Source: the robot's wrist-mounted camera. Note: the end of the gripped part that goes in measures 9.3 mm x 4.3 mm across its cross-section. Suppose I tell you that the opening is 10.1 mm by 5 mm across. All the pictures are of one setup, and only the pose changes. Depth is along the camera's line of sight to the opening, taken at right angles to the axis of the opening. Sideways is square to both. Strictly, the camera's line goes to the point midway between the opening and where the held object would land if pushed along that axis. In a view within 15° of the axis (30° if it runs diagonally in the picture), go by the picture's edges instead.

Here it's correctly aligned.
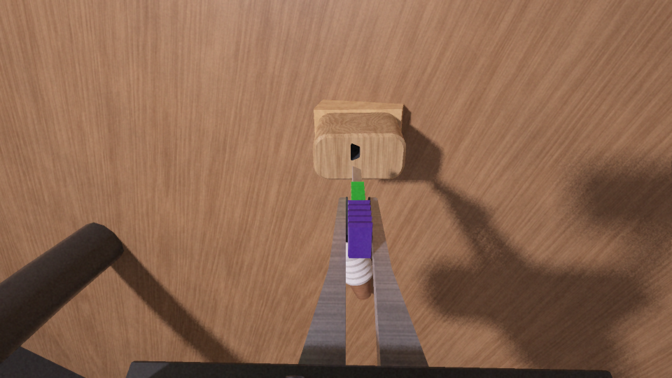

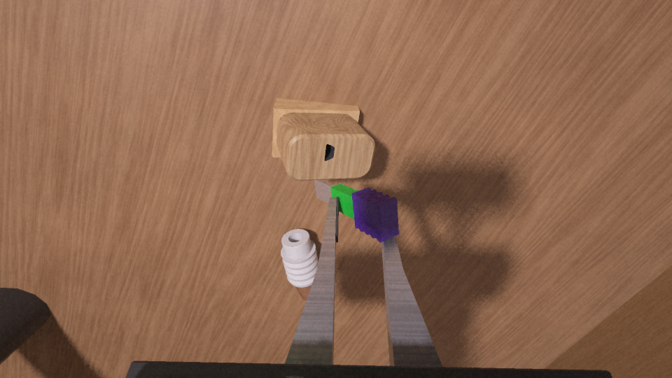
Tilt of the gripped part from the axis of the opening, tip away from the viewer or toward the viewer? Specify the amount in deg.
5 deg away
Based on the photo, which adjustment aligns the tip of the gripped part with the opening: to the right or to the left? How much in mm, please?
13 mm right
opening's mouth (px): (329, 152)
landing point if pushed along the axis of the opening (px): (306, 162)

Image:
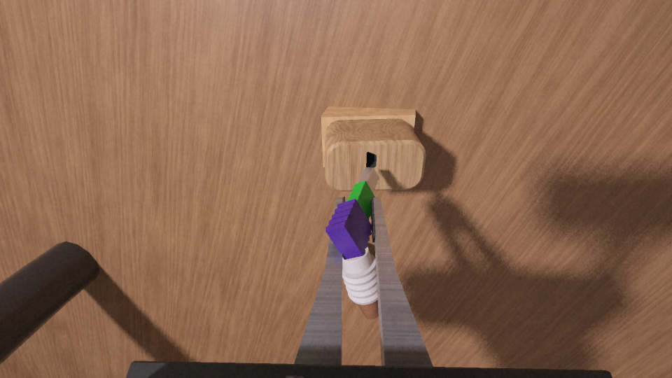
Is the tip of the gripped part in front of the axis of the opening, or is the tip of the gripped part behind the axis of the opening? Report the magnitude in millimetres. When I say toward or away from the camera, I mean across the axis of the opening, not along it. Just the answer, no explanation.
1 mm behind
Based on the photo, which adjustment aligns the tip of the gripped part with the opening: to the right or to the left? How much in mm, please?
1 mm right
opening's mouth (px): (371, 161)
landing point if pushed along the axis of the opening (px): (370, 164)

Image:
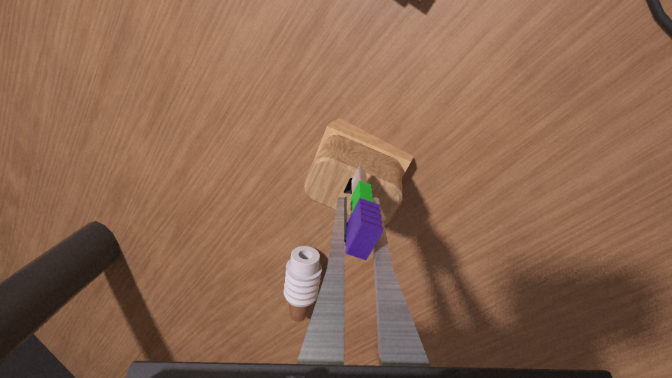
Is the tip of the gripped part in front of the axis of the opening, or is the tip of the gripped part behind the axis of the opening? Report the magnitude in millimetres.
13 mm in front
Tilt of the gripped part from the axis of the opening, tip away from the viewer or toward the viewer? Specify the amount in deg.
1 deg toward
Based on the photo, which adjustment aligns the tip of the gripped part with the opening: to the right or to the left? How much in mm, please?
3 mm left
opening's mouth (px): (351, 187)
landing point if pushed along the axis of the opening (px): (361, 166)

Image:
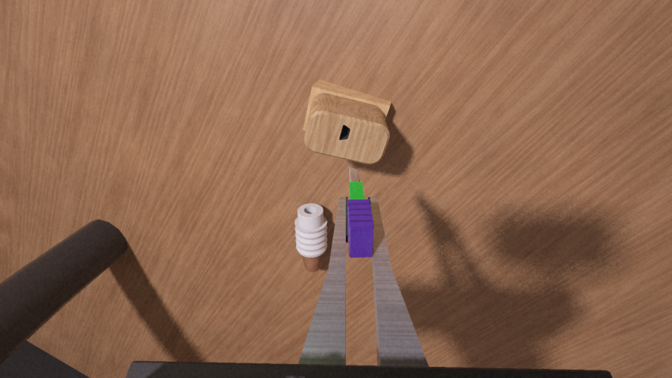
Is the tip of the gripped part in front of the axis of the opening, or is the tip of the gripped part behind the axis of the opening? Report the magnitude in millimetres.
1 mm behind
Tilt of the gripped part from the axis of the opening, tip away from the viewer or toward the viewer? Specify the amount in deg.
2 deg away
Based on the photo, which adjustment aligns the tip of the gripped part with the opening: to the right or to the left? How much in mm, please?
3 mm left
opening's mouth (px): (345, 133)
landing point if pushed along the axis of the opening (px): (350, 134)

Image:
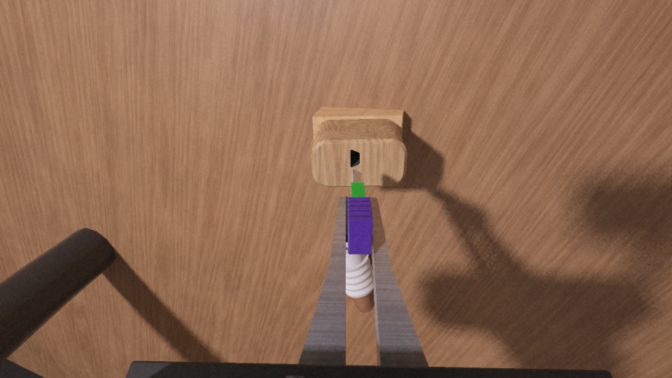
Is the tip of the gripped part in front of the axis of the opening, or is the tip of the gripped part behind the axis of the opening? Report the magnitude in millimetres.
1 mm behind
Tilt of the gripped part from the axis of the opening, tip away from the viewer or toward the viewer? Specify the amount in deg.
3 deg away
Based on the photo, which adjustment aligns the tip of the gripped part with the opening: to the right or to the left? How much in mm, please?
0 mm
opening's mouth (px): (355, 158)
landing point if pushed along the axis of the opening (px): (355, 161)

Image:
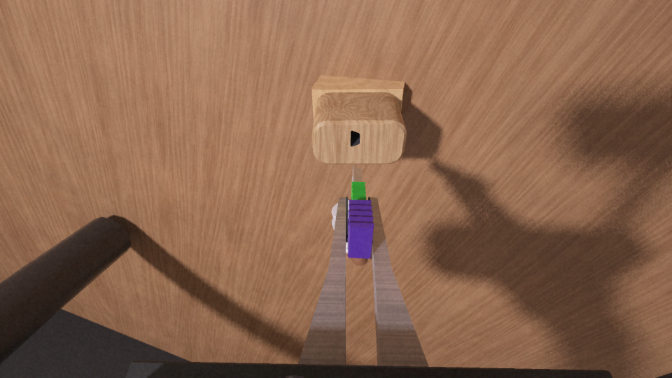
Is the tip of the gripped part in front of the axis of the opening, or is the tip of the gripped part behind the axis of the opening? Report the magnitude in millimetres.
3 mm behind
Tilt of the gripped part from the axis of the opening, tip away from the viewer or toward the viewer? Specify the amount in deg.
9 deg away
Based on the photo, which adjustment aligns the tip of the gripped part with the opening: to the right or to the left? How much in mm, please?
0 mm
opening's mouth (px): (355, 138)
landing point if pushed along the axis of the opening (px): (355, 143)

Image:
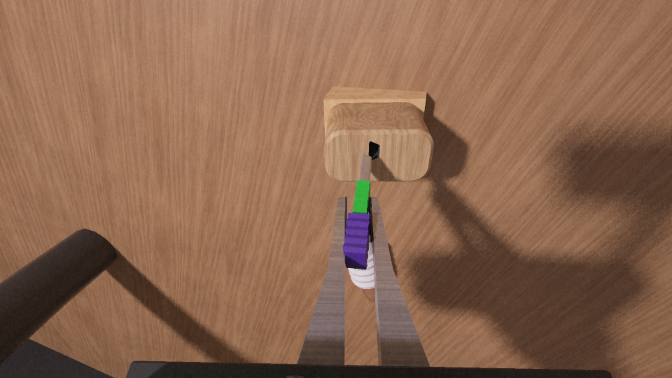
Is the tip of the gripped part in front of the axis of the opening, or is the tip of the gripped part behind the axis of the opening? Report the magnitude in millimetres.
2 mm behind
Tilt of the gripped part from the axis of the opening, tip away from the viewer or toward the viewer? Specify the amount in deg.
18 deg toward
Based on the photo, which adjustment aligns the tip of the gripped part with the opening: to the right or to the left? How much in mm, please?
4 mm right
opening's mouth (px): (374, 151)
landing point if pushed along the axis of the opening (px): (366, 156)
